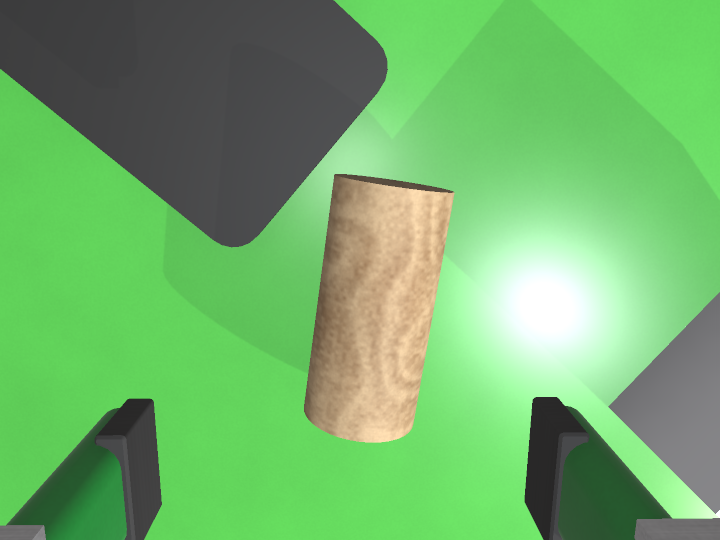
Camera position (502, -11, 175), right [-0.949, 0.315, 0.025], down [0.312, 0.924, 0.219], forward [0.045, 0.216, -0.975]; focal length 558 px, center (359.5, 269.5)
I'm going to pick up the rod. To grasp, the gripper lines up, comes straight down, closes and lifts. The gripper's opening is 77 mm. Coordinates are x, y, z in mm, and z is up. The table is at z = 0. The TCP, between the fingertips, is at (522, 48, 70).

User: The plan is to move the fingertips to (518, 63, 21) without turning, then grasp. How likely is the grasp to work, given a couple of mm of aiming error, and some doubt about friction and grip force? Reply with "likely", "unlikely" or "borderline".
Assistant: borderline

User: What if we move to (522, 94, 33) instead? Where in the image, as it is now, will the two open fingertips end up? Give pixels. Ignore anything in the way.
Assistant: (261, 519) and (526, 517)
